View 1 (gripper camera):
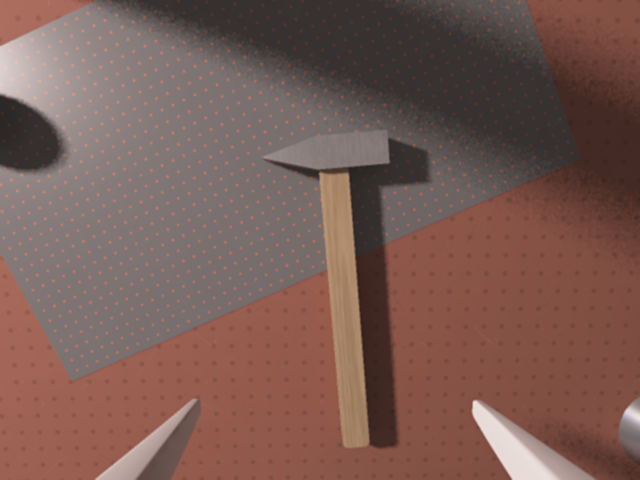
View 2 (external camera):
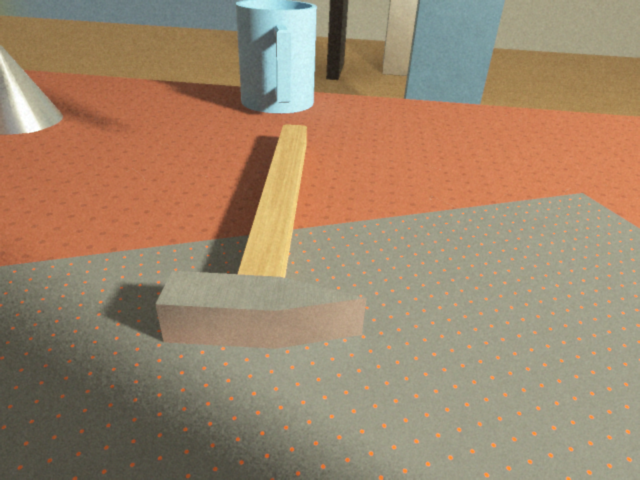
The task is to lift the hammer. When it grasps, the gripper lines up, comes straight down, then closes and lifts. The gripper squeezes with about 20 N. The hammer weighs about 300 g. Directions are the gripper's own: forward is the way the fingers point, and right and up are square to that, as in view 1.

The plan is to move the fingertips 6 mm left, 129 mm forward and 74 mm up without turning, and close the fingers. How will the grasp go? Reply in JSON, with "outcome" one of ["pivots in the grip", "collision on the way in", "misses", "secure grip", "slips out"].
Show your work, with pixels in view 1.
Open fingertips: [245, 206] and [395, 208]
Their height above the table: 8 mm
Way in: clear.
The fingers overlap it by 9 mm from their tips.
Width at the pads: 20 mm
Once gripped, the pads press on it head-on.
Weight: about 300 g
Center of mass: [337, 176], 23 mm horizontally from the middle of where it's gripped
The pads can hold that.
Answer: {"outcome": "secure grip"}
